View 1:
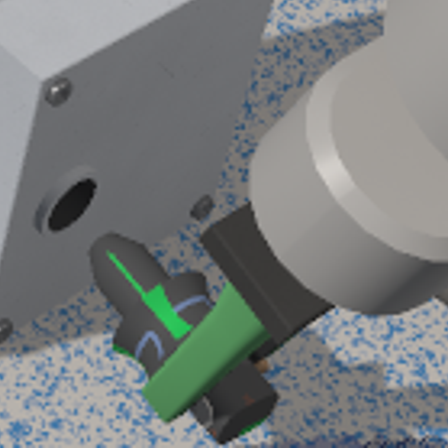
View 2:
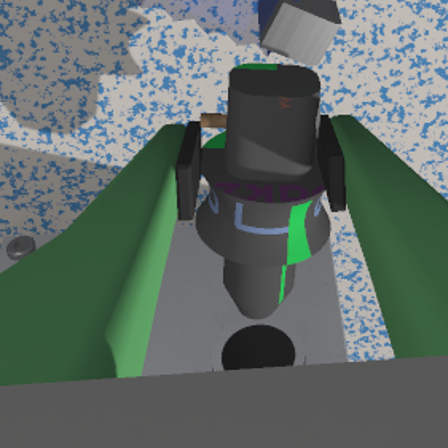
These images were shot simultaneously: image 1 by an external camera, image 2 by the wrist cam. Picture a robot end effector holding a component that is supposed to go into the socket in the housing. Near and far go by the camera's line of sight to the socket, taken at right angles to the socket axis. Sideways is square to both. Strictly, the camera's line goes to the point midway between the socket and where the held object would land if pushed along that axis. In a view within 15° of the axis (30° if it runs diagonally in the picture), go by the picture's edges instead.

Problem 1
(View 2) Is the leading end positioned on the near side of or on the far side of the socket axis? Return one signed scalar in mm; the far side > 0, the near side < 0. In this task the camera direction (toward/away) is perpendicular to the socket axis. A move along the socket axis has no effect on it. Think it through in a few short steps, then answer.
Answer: View 2: leading end at [256, 305], socket at [258, 354]
View 1: leading end at [101, 243], socket at [72, 205]
Let g be the gap along the axis, d the offset away from view 2's camera, and s the offset to the right in view 2
s ≈ 0.1 mm
In view 2 it looks 8.6 mm out along the axis: 0.64 g + 0.77 d = 8.6
In view 1 it looks 10.1 mm out along the axis: 0.92 g + 0.31 d - 0.24 s = 10.1
Solving: g = 10.1 mm, d = 2.8 mm
Answer: 2.8

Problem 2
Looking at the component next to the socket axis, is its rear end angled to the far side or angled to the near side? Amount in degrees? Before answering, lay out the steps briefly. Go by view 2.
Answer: Leading end at [256, 305]
30 mm back along its center line: [267, 173]
If it were straight, that would be at [250, 182]
The difference has a component of 8.9 px to the far side
At about 3.6 px/mm, that's 8.9 / 3.6 = 2.5 mm
Its rear end leans asin(2.5 / 30) = 5° that way, so its leading end points to the near side
Answer: Far side, 5°

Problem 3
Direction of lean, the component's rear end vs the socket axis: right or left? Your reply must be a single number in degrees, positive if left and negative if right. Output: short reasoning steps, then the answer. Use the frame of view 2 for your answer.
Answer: Leading end at [256, 305]
30 mm back along its center line: [267, 173]
If it were straight, that would be at [250, 182]
The difference has a component of 17.6 px right
At about 5.59 px/mm, that's 17.6 / 5.59 = 3.1 mm
Its rear end leans asin(3.1 / 30) = 6° that way, so its leading end points left
Answer: -6
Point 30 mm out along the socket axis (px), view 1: [171, 294]
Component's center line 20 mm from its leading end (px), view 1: [159, 313]
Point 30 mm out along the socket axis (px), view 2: [252, 237]
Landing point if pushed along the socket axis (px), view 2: [258, 342]
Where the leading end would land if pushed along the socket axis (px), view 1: [69, 214]
